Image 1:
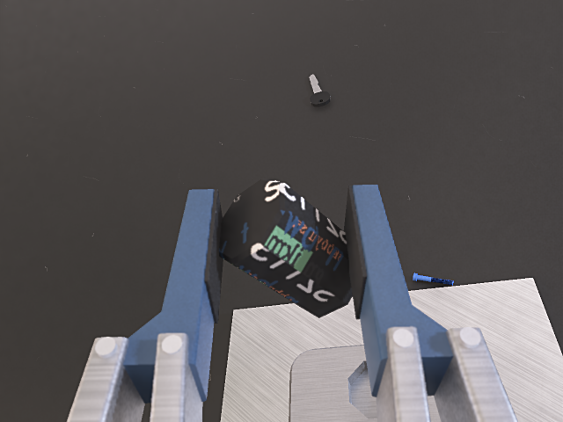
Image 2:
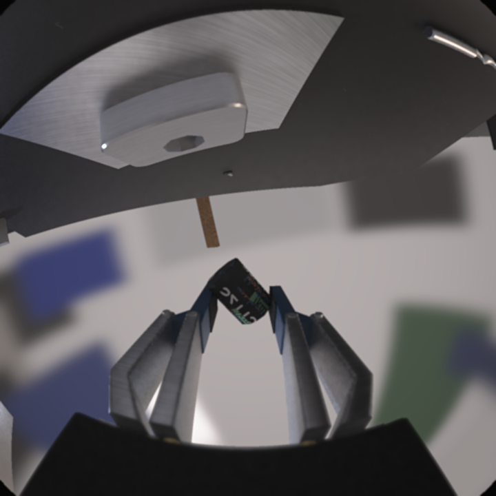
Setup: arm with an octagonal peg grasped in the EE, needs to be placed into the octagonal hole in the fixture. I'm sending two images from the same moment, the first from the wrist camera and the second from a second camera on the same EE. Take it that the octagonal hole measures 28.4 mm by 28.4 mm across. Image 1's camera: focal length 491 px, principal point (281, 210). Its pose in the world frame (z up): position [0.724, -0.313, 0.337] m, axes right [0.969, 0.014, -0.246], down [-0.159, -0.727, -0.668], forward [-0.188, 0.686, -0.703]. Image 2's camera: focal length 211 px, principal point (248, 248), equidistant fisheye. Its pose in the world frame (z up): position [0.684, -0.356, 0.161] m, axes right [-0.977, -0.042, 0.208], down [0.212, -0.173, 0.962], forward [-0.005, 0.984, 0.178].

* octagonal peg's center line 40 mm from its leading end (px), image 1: (250, 219)
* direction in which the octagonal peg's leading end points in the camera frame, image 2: [-0.64, -0.76, -0.15]
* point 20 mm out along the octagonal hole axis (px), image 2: (189, 170)
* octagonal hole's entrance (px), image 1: (378, 387)
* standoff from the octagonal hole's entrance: 93 mm
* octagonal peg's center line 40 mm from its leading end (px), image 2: (256, 310)
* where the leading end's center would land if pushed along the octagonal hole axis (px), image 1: (365, 389)
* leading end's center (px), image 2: (220, 270)
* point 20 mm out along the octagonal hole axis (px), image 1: (373, 369)
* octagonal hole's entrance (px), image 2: (184, 144)
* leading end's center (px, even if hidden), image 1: (331, 277)
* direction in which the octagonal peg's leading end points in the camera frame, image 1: [0.67, 0.51, 0.54]
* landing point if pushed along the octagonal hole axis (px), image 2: (192, 141)
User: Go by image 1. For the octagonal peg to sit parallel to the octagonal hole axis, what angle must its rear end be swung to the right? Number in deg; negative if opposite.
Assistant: 27
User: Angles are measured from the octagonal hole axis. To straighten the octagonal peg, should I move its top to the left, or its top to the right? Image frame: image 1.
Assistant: Top to the right
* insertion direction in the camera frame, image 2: [-0.21, -0.96, -0.18]
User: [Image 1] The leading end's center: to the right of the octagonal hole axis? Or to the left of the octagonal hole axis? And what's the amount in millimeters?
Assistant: left, 6 mm
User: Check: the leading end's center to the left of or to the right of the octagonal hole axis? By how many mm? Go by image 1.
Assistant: left, 6 mm
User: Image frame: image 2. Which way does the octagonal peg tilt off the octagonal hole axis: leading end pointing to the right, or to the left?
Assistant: left
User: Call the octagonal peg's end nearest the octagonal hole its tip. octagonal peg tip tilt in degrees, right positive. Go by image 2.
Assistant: -27
